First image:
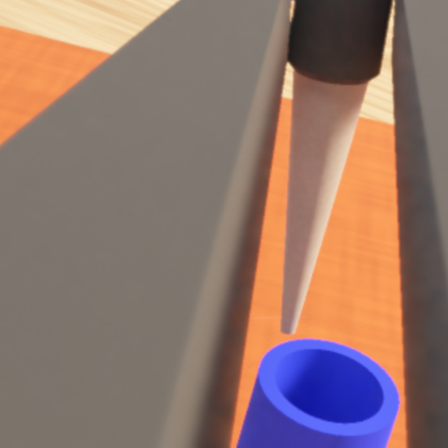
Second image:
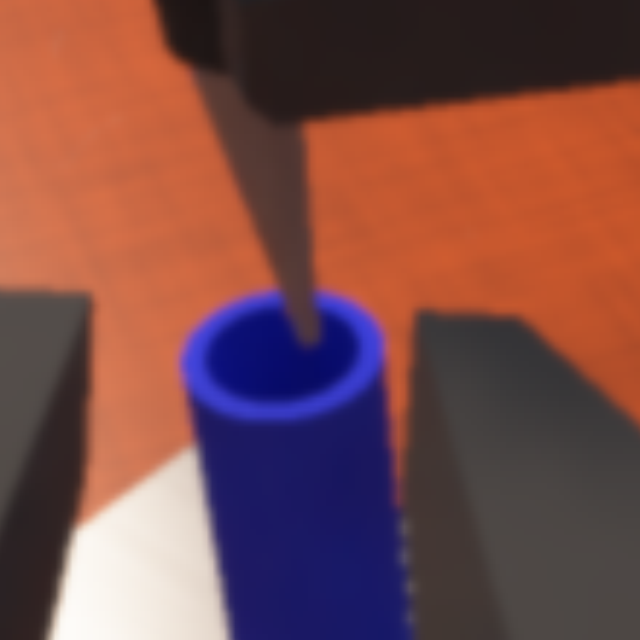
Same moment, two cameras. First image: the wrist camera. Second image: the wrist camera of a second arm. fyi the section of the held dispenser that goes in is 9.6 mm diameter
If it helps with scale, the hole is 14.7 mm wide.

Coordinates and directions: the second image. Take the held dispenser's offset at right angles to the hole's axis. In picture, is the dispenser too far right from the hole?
Yes

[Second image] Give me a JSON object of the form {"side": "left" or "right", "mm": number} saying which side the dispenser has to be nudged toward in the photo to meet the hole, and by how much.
{"side": "left", "mm": 2.6}

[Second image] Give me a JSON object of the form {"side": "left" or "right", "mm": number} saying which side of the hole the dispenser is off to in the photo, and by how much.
{"side": "right", "mm": 2.6}

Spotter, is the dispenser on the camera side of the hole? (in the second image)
Yes

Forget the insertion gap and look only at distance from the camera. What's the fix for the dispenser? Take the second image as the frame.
Move it away from the camera.

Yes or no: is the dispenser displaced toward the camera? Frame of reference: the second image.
Yes

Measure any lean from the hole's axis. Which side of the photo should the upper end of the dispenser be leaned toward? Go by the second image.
The right.

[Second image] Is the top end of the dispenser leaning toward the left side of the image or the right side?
Left side

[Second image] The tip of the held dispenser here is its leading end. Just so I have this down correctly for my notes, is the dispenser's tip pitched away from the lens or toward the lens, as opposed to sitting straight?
Away

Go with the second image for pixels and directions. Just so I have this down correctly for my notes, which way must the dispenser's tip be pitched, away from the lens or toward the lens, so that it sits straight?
Toward
